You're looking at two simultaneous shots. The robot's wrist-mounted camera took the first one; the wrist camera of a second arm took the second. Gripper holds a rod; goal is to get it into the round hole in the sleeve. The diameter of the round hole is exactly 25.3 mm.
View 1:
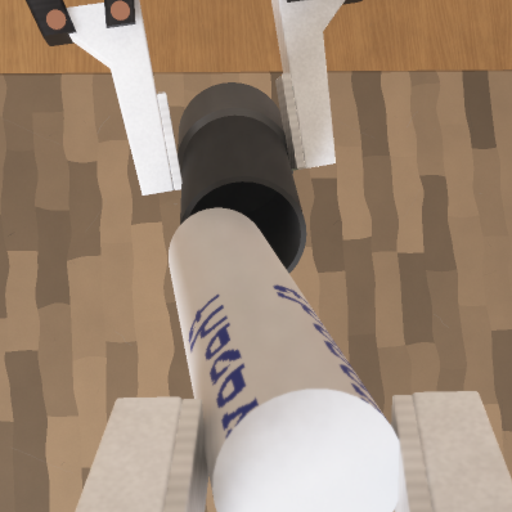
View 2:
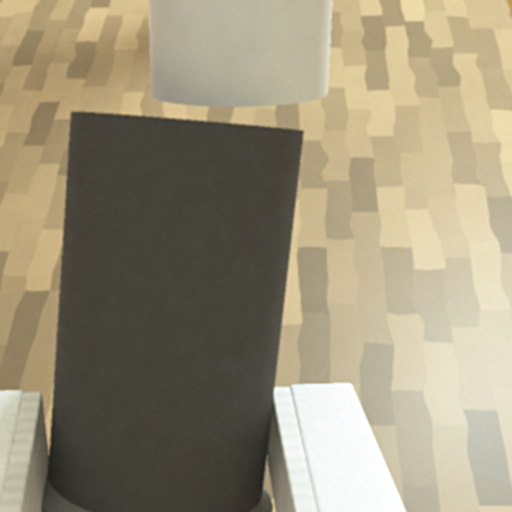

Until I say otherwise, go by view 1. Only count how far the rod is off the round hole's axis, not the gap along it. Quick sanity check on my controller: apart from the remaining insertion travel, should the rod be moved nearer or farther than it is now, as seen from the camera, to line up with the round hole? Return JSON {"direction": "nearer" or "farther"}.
{"direction": "nearer"}

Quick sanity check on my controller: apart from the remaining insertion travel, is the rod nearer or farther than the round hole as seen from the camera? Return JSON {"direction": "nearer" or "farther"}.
{"direction": "farther"}

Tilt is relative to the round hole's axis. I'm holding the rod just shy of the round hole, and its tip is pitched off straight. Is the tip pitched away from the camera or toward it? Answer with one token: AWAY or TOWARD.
AWAY

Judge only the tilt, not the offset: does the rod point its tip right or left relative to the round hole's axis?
Left

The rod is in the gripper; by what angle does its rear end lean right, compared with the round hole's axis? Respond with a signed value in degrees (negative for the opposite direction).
5.2
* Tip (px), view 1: (217, 256)
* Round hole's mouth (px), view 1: (243, 236)
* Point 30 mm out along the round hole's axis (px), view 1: (250, 299)
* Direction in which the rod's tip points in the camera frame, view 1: [-0.18, -0.27, 0.94]
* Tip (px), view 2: (238, 92)
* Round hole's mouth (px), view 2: (187, 121)
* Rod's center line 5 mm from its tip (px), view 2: (239, 50)
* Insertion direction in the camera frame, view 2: [-0.08, 0.98, 0.19]
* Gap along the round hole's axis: 0.004 m
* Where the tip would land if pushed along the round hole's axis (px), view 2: (235, 125)
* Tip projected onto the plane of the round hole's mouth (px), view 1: (217, 249)
